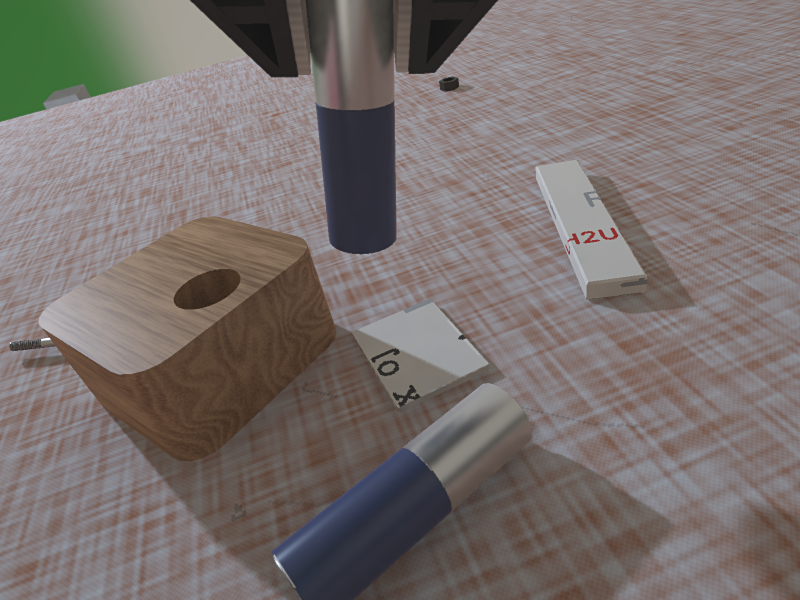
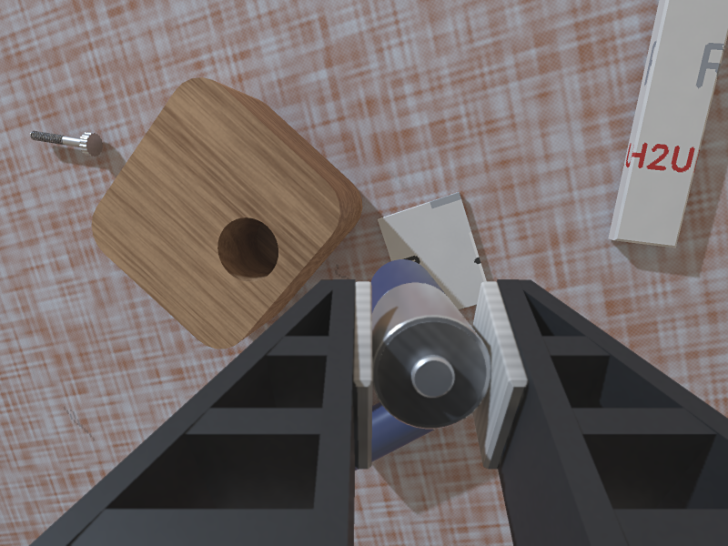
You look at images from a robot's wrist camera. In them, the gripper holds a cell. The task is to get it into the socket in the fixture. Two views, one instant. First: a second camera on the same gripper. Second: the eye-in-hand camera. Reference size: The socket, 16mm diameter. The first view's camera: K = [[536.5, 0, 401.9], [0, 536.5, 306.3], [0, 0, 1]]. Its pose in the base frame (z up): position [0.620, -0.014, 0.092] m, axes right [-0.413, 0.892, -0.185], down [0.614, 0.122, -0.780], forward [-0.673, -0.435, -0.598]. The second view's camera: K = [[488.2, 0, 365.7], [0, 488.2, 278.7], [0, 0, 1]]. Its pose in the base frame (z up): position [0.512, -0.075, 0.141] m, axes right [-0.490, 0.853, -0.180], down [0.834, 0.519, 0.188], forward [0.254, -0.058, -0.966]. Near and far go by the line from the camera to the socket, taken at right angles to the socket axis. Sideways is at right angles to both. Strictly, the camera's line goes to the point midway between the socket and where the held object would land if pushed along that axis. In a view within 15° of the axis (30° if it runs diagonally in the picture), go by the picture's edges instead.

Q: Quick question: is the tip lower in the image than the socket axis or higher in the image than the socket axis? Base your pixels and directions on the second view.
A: lower
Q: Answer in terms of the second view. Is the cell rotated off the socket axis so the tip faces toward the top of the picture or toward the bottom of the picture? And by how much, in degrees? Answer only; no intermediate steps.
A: down, 1.1°
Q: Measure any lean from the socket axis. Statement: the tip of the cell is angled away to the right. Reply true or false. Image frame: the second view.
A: false
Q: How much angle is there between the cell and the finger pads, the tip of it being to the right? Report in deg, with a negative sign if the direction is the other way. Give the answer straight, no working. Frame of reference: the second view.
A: 0.0
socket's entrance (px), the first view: [207, 288]
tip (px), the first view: [363, 238]
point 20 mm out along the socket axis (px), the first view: [169, 212]
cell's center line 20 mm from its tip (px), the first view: [357, 145]
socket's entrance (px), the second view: [247, 250]
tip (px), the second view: [401, 291]
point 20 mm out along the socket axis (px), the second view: [207, 262]
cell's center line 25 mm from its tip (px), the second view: [412, 320]
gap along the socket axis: 8.3 mm
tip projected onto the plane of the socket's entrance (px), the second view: [405, 284]
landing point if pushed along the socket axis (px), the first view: [371, 270]
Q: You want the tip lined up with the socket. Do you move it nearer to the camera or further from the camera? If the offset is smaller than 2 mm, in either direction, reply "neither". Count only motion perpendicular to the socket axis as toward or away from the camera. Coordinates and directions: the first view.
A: further
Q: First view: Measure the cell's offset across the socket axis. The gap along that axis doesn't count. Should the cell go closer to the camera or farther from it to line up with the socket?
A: Farther
